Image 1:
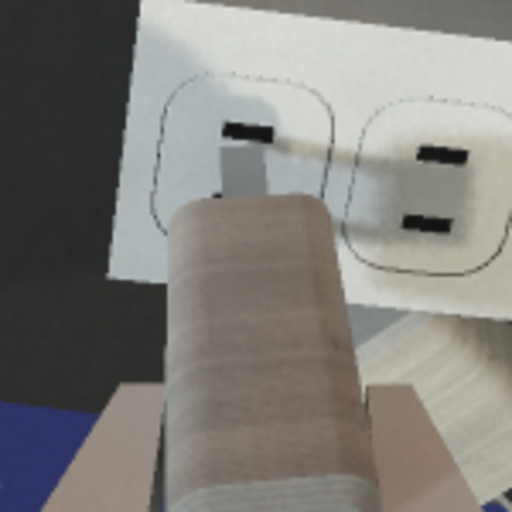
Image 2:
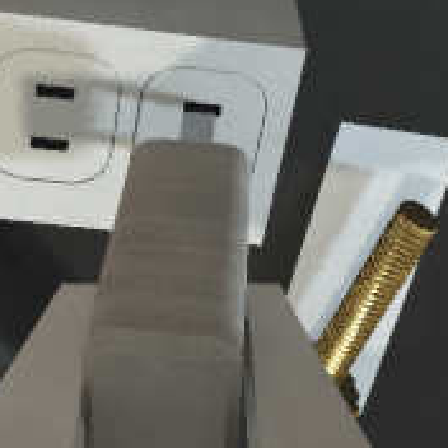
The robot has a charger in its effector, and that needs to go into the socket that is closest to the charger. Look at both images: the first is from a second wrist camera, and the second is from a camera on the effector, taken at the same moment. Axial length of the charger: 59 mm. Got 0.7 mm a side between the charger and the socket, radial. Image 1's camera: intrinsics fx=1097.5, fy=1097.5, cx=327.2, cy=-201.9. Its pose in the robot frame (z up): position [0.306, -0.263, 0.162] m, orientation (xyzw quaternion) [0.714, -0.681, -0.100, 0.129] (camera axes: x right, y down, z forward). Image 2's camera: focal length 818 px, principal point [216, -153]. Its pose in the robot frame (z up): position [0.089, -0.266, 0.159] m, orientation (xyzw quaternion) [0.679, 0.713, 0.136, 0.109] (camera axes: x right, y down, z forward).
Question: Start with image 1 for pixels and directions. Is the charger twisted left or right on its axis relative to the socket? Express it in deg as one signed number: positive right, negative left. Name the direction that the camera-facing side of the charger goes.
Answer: -7
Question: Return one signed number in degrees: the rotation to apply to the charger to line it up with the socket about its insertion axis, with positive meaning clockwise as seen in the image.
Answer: 7
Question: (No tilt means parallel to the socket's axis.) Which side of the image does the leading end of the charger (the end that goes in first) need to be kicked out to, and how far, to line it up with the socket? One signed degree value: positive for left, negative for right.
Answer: -6°
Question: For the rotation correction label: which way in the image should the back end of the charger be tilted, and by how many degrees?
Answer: Left, 6°
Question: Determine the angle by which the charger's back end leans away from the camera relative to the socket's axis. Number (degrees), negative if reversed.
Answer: 3
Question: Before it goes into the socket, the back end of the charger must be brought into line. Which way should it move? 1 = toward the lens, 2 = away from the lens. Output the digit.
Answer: 1
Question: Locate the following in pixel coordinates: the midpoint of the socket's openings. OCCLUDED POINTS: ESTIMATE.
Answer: [242, 168]
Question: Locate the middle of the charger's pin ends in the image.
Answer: [240, 183]
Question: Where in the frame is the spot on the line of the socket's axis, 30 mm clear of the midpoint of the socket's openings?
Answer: [232, 323]
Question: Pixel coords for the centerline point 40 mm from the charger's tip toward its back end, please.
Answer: [260, 425]
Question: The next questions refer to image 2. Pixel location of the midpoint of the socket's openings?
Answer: [197, 134]
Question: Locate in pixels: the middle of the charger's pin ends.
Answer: [198, 142]
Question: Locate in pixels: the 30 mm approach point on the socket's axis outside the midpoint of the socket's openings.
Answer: [198, 254]
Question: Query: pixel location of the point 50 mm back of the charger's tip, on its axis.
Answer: [167, 367]
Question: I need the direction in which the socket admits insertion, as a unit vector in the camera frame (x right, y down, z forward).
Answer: [-0.03, -0.34, 0.94]
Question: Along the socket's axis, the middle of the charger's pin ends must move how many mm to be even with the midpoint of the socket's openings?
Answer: 2.8 mm
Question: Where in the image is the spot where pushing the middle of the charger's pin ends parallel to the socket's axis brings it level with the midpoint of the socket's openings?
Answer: [198, 132]
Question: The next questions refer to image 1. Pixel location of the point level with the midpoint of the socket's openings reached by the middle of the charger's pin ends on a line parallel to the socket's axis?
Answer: [241, 171]
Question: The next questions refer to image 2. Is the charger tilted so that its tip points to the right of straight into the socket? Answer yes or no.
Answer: yes
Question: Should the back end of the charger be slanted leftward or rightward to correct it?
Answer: It should be slanted rightward.
